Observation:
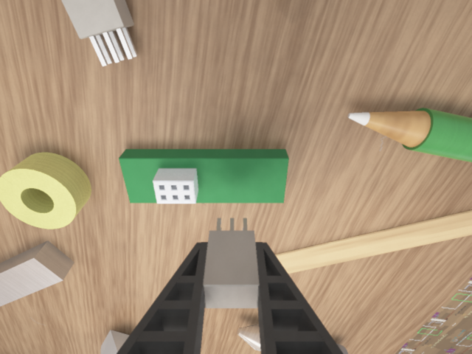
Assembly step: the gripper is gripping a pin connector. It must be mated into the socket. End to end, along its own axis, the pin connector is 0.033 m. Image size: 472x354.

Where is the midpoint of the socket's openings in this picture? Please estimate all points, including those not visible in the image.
[174, 192]
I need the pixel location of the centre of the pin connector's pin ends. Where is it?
[232, 224]
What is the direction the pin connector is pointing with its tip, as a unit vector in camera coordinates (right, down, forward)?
[0.00, -0.54, 0.84]
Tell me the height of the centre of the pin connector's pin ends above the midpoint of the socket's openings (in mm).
12
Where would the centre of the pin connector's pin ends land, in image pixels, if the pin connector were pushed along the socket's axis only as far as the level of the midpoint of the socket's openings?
[232, 206]
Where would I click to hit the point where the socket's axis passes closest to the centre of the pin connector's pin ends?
[169, 209]
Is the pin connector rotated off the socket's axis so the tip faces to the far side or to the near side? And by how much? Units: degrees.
0°
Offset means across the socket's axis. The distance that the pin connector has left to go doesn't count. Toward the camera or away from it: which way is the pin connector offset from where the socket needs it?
Away
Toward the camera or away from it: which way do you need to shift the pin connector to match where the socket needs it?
Toward
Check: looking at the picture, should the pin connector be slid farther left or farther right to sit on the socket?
Farther left
